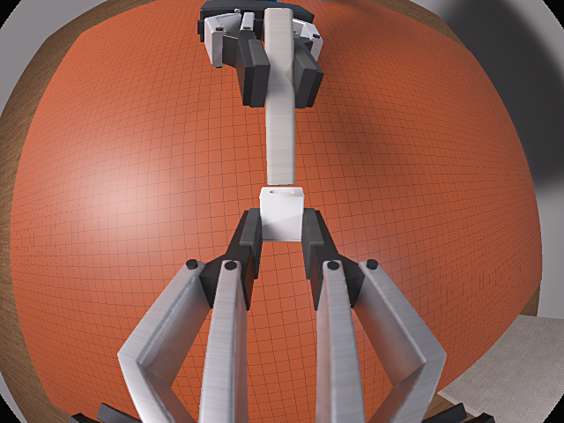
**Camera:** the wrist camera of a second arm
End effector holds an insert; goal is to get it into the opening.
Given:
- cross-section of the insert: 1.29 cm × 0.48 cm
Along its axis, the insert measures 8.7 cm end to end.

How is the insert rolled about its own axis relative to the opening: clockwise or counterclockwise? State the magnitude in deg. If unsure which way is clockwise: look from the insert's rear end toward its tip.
counterclockwise, 8°
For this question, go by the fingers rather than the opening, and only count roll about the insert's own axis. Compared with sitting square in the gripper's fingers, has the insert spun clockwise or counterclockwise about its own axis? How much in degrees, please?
clockwise, 7°
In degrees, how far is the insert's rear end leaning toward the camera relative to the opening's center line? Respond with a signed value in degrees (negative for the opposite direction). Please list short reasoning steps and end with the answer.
If it were straight, the insert would be seen about 71° from end-on
It's seen about 76° from end-on
Its rear end leans 76 - 71 = 5° away from the camera, so its tip points toward the camera
Answer: -5
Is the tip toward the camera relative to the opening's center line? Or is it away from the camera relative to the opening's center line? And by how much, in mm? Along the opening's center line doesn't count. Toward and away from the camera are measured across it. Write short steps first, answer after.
Tip at x=281, y=184, opening at x=282, y=191
Gap along the axis ≈ 8.1 mm
Pushed straight in, it lands at x=281, y=200
Its miss has a component of 8.9 px toward the camera
Scale that way ≈ 0.73 px/mm
Offset = 8.9 / 0.73 = 12.2 mm
Answer: toward, 12.2 mm
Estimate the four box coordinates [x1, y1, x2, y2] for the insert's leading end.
[269, 183, 293, 186]
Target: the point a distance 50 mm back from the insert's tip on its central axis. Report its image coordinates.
x=279, y=76
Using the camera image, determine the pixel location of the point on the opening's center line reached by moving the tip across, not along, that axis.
x=282, y=177
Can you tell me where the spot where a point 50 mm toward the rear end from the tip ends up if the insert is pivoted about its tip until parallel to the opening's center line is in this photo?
x=281, y=74
